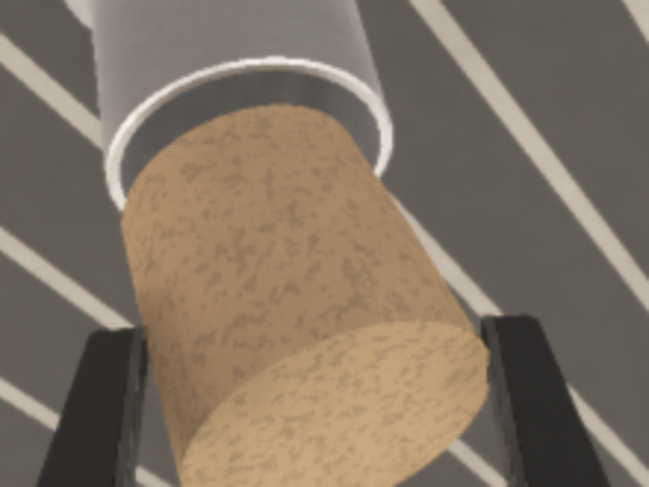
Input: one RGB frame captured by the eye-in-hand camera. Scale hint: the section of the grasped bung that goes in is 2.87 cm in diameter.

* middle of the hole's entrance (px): (252, 162)
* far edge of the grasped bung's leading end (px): (255, 266)
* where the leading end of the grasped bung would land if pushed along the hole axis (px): (235, 157)
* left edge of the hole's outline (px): (121, 188)
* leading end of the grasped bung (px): (241, 194)
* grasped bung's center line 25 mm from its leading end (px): (326, 393)
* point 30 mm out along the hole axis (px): (299, 409)
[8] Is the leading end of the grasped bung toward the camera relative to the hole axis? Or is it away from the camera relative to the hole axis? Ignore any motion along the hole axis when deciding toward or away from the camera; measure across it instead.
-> toward
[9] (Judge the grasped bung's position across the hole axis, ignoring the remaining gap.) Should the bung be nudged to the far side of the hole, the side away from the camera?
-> Yes
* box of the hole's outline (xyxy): [119, 70, 380, 244]
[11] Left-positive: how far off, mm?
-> 2 mm
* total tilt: 10°
